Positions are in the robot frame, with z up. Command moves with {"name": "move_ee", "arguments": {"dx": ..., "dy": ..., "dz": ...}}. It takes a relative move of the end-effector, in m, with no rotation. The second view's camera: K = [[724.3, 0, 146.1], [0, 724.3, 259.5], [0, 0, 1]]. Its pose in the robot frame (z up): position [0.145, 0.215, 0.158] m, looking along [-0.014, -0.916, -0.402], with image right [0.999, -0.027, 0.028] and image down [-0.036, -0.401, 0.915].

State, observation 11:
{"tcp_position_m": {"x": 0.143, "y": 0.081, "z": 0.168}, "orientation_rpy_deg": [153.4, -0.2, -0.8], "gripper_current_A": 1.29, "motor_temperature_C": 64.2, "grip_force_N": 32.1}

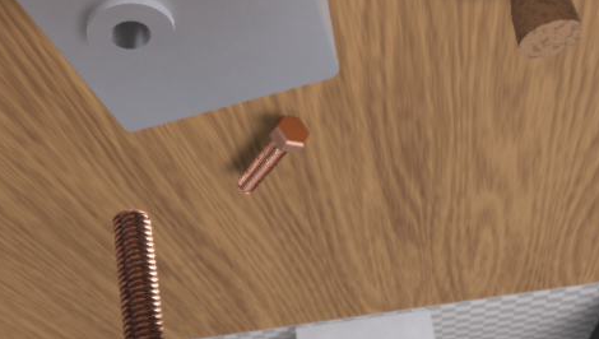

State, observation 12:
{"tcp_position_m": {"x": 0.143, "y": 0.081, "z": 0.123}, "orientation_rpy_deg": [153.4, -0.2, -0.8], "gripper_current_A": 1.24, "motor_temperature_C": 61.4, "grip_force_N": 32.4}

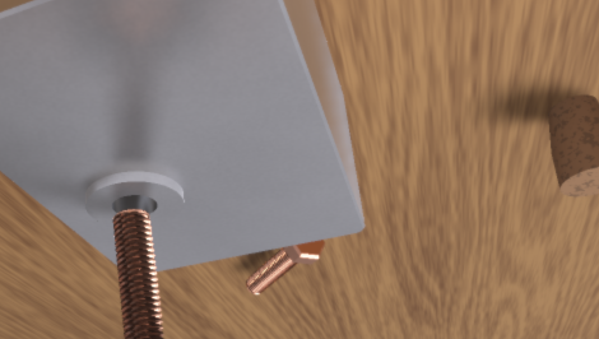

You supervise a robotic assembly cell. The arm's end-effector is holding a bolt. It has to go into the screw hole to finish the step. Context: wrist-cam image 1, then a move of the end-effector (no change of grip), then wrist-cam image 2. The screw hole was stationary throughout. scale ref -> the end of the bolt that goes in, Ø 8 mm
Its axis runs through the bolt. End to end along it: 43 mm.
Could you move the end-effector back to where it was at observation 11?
{"name": "move_ee", "arguments": {"dx": 0.000, "dy": 0.000, "dz": 0.045}}
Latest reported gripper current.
1.24 A
